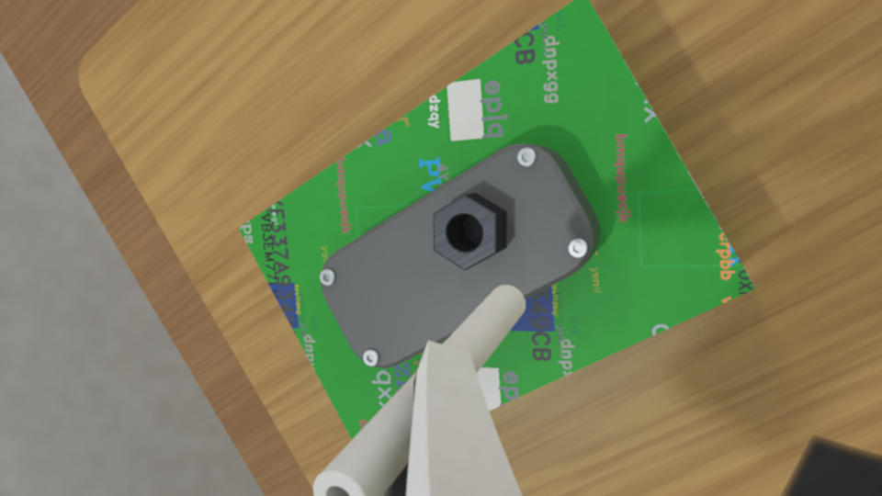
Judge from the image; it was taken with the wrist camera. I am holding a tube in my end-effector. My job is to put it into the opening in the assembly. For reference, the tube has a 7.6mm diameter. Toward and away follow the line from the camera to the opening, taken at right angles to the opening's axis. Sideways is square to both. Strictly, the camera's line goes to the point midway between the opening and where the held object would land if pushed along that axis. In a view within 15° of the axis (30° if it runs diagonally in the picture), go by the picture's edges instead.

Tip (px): (507, 302)
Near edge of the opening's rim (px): (479, 224)
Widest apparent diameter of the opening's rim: 38 px
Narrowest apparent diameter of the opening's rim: 36 px
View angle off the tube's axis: 28 degrees
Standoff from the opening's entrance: 28.9 mm
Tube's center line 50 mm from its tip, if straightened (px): (418, 377)

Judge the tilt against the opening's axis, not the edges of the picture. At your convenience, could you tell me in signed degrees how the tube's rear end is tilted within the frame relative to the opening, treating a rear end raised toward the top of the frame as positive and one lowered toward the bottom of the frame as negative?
-6°

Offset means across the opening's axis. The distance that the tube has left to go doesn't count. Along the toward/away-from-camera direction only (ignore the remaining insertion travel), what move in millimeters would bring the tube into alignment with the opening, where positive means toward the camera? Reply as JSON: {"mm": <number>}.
{"mm": -10.7}

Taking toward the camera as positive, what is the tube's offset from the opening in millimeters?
10.7 mm

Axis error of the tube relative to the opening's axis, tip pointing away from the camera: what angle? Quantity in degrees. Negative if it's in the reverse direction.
-8

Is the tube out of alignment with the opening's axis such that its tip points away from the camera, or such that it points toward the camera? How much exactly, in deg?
Toward, 8 degrees

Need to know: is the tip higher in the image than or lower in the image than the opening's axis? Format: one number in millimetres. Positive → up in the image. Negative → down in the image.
-18.4

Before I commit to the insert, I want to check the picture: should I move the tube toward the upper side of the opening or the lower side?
Move it toward the upper side in the picture.
